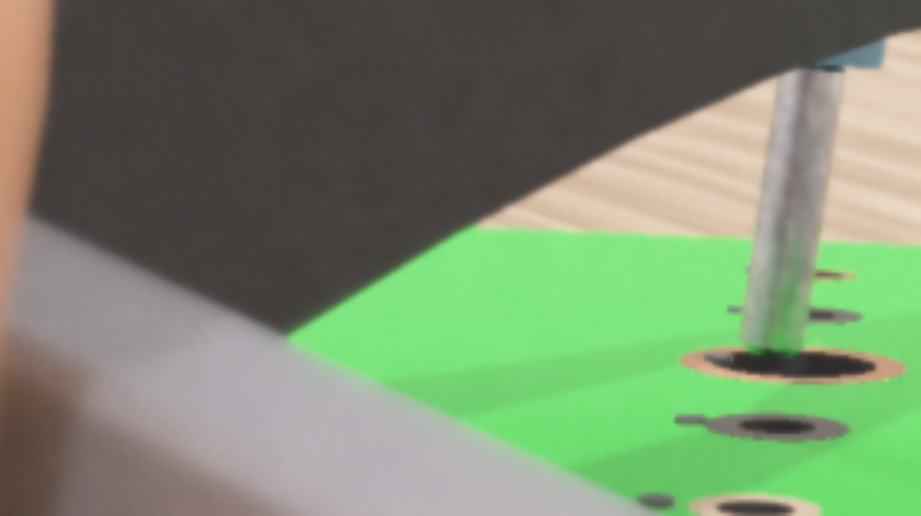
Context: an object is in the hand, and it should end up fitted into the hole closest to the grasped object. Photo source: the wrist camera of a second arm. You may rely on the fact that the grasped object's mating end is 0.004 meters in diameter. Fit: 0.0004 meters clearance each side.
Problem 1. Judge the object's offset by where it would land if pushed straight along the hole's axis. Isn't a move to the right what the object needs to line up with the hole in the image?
Yes
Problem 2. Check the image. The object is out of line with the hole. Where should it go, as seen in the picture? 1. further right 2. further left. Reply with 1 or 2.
1
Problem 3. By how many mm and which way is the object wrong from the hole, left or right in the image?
0.6 mm left
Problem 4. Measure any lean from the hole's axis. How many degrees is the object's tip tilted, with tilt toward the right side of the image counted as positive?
-6.4°
